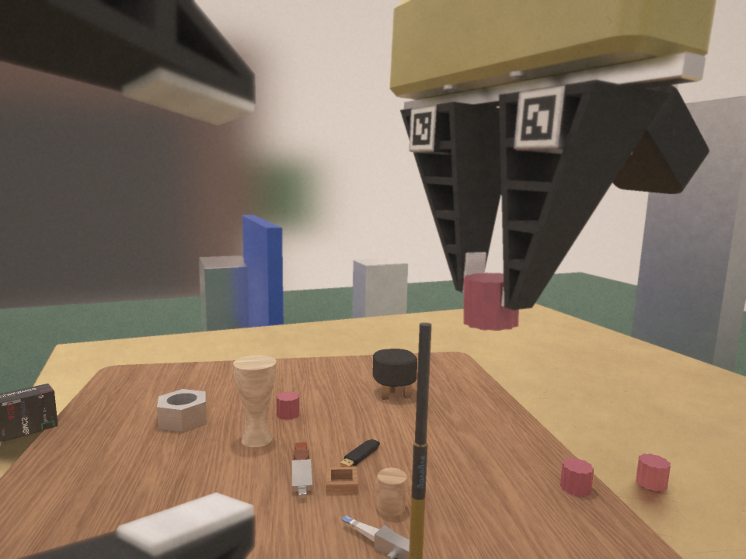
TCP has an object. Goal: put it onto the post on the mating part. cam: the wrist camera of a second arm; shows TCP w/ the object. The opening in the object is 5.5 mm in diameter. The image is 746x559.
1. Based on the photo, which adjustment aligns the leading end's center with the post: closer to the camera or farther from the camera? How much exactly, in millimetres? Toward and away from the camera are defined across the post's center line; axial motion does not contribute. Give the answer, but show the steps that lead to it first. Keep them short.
Leading end at (490, 323), post at (425, 324)
Gap along the axis ≈ 8.0 mm
Pushed straight on, it lands at (489, 343)
Its miss has a component of 15.0 px closer to the camera
Scale that way ≈ 0.72 px/mm
Offset = 15.0 / 0.72 = 20.8 mm
Answer: 20.8 mm farther
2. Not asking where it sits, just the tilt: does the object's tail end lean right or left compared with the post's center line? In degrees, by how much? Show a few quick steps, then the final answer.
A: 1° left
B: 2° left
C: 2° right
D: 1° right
Leading end at (490, 323)
10 mm back along its center line: (491, 297)
If it were straight, that would be at (492, 297)
The difference has a component of 1.2 px left
At about 2.75 px/mm, that's 1.2 / 2.75 = 0.4 mm
Its tail end leans asin(0.4 / 10) = 2° that way, so its leading end points right
Answer: B
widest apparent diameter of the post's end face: 12 px
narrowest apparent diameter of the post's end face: 3 px
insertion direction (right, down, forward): [-0.02, 0.98, 0.19]
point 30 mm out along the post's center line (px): (428, 254)
